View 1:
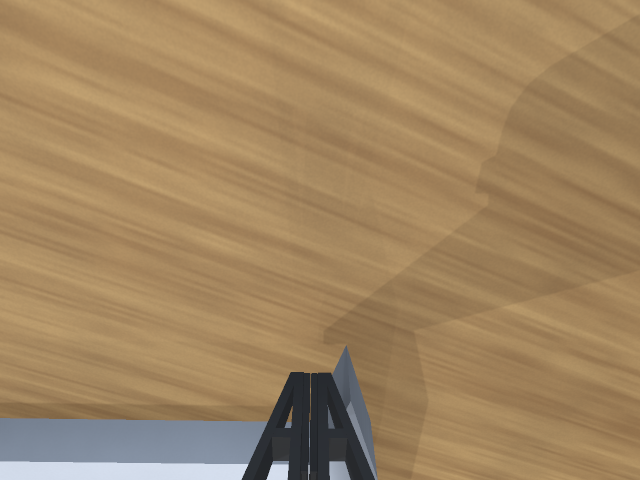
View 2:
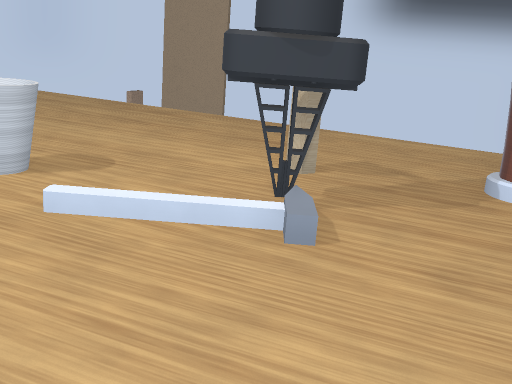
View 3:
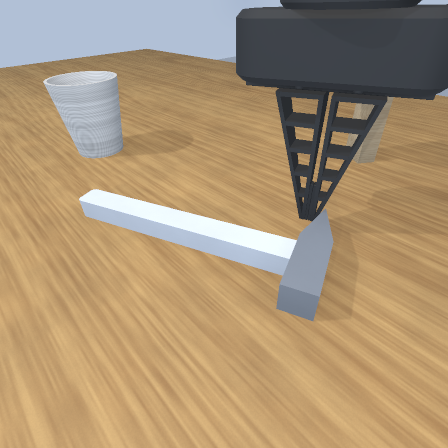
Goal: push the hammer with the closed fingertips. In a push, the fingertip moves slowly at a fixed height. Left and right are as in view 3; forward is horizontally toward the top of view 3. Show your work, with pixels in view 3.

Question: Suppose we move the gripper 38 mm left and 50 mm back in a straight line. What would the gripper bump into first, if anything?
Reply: Path of the gripper's tip: [307, 218] to [270, 259]
Height above the table: 13 mm to 13 mm
After 9 mm, a finger hits the hammer at [316, 217].
Answer: The hammer
